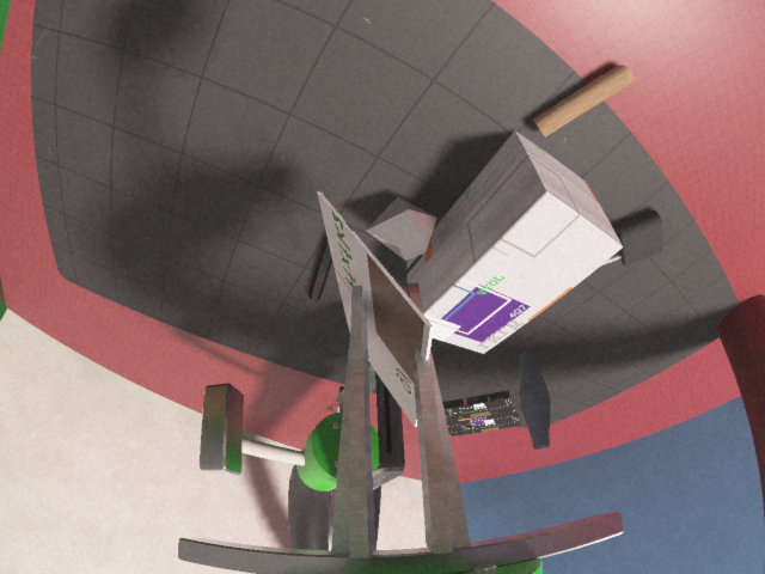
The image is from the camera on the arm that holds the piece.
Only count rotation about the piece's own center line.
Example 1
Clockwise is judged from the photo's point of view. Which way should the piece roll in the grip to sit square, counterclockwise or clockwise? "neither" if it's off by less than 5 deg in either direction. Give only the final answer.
Clockwise
